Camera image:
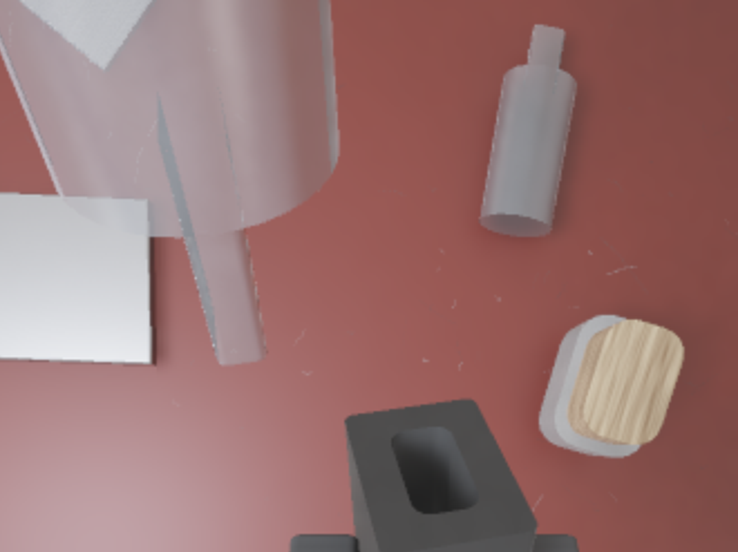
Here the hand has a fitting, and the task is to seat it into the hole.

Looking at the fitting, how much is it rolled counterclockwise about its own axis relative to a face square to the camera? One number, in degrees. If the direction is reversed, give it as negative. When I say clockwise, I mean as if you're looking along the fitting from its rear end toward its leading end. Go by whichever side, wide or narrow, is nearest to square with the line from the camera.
-3
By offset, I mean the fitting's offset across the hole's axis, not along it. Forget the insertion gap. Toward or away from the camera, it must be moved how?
Toward the camera
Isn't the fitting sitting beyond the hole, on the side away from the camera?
Yes
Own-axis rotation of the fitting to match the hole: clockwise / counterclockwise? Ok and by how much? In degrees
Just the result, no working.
0°
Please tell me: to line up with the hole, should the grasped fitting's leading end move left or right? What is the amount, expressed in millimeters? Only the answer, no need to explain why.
right, 19.9 mm
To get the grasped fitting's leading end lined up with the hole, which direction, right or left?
right
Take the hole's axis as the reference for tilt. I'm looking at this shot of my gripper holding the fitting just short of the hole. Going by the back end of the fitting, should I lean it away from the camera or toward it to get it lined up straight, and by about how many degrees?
Away from the camera, 8°
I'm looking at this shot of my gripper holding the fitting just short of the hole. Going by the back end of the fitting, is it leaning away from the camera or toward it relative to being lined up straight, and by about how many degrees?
Toward the camera, 8°
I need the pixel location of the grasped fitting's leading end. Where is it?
(239, 330)
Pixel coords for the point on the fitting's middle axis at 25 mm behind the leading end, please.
(182, 77)
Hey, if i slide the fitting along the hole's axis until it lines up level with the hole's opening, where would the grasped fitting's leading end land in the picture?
(253, 400)
